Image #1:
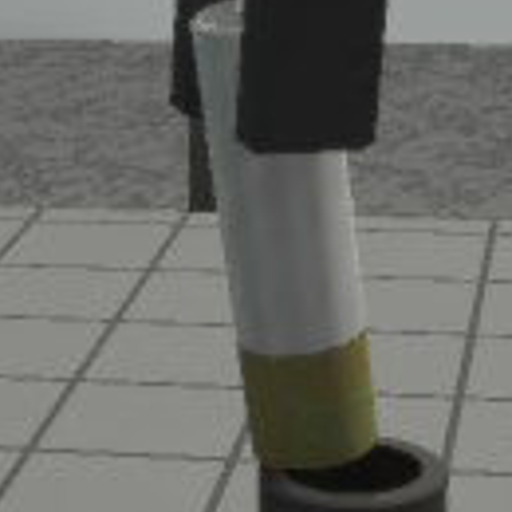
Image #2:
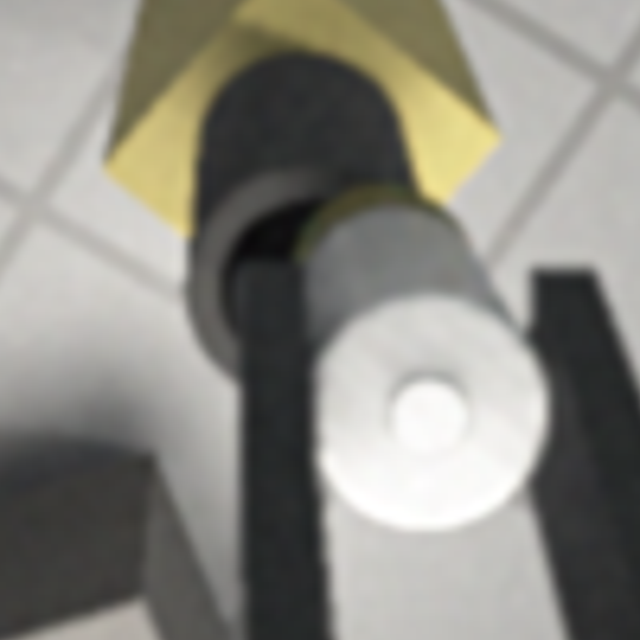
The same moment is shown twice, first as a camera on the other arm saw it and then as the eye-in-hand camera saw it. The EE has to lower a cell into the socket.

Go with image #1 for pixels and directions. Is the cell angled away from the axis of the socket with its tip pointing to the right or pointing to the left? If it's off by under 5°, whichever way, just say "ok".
right
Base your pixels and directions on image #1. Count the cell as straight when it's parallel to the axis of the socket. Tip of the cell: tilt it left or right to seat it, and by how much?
Left by 7°
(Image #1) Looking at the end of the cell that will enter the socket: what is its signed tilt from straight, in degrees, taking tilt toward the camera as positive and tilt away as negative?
-4°
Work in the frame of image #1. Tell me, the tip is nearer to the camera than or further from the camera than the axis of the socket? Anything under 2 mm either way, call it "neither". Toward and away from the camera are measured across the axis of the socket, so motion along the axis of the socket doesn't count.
further
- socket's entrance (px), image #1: (352,467)
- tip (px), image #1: (315,444)
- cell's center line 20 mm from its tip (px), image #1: (293,279)
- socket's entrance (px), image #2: (314,289)
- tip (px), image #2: (385,271)
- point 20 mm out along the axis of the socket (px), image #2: (322,375)
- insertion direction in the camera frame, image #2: [-0.07, -0.27, 0.96]
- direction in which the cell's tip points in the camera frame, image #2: [-0.06, -0.14, 0.99]
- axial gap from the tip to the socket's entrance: 1.0 mm
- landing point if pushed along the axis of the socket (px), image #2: (385,267)
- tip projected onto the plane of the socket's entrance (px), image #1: (315,452)
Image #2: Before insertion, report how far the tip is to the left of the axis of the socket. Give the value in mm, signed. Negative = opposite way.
-5.9
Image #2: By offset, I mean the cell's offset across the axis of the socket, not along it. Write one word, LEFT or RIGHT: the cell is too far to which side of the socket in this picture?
RIGHT
